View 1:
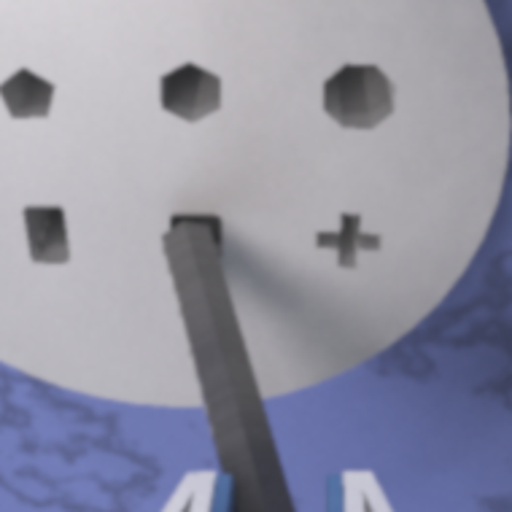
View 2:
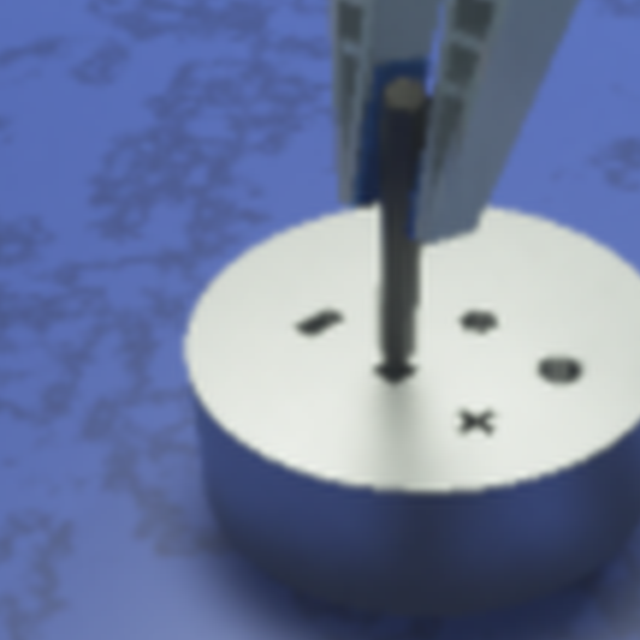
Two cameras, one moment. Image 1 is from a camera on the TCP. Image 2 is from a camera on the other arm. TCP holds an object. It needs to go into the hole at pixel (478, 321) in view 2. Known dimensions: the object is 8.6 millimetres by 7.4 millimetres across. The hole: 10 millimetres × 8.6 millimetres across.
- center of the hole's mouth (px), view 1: [190, 92]
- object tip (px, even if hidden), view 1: [185, 238]
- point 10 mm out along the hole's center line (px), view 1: [183, 124]
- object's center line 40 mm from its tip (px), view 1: [247, 457]
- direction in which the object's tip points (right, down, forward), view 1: [-0.20, -0.82, 0.53]
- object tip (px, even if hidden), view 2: [396, 350]
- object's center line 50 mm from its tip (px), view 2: [402, 202]
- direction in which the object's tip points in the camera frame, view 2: [-0.06, 0.38, 0.92]
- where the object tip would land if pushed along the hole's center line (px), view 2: [396, 363]
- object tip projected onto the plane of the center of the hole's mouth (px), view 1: [187, 226]

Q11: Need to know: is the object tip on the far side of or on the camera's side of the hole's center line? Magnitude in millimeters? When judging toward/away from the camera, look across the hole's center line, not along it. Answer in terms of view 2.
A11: camera's side, 15 mm

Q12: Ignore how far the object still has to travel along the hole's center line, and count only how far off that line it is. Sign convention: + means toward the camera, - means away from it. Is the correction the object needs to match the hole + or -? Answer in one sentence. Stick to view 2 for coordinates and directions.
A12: The correction is -.

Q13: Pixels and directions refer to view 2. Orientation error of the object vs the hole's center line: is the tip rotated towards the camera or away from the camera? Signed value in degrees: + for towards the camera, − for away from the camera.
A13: -21

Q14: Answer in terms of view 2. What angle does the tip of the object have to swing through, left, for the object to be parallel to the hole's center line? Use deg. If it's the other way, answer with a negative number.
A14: -2

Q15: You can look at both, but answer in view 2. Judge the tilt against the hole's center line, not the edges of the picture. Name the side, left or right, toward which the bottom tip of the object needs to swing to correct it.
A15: right
